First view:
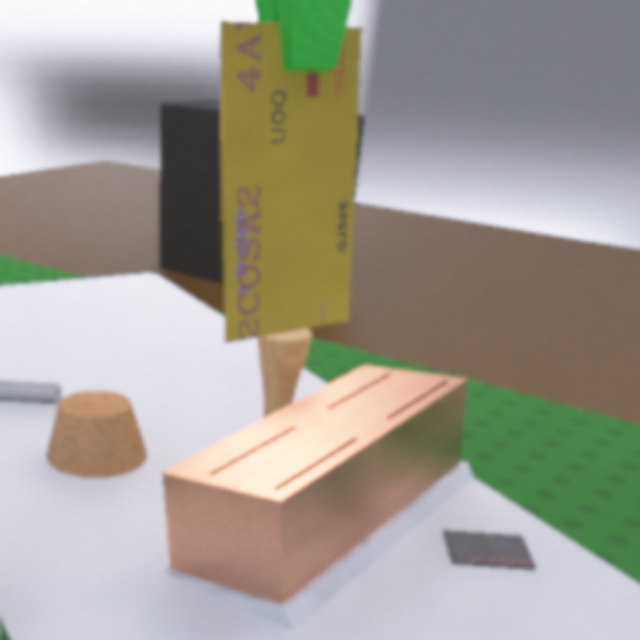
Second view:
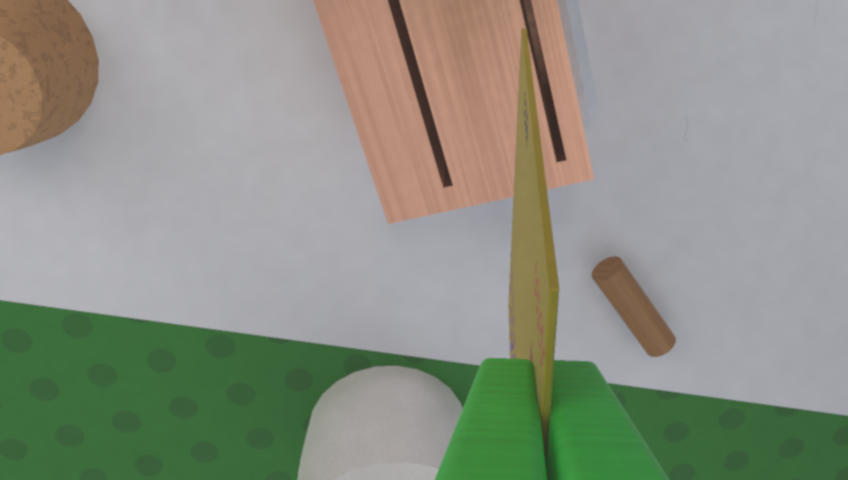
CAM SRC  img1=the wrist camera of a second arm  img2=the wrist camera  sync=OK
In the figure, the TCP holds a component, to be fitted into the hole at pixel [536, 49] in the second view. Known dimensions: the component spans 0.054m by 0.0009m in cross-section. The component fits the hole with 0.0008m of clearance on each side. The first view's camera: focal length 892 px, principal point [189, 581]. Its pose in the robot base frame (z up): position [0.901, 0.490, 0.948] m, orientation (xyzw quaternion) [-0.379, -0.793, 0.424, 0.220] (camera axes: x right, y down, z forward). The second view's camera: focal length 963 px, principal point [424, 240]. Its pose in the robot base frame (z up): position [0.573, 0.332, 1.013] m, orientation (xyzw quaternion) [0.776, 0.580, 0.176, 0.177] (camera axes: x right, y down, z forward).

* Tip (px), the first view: [289, 331]
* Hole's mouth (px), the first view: [318, 462]
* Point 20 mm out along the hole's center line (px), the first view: [318, 407]
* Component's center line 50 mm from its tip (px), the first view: [292, 163]
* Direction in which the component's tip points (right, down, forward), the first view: [0.03, 0.90, 0.44]
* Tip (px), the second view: [516, 177]
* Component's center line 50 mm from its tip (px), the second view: [525, 327]
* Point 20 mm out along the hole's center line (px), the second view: [541, 83]
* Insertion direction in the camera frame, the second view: [0.05, -0.51, 0.86]
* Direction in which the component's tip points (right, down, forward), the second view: [0.06, -0.46, 0.89]
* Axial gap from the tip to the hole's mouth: 4.64 cm
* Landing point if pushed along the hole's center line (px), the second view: [509, 82]
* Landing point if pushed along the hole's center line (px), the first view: [291, 464]
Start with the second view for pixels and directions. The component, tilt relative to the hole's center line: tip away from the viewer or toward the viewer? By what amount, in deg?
Away, 3 degrees
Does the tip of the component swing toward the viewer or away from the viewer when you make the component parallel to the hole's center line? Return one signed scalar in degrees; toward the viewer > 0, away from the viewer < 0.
+3
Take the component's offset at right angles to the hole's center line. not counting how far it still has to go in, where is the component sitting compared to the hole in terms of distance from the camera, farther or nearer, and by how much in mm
farther, 6.7 mm
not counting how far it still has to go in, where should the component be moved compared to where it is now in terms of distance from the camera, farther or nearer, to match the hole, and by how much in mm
nearer, 6.7 mm
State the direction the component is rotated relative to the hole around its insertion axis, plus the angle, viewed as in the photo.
clockwise, 15°
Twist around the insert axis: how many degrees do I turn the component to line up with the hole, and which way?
15°, counterclockwise
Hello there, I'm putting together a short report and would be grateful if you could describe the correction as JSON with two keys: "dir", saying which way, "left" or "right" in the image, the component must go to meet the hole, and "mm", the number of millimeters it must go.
{"dir": "right", "mm": 6.7}
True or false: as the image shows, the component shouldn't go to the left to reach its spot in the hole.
True
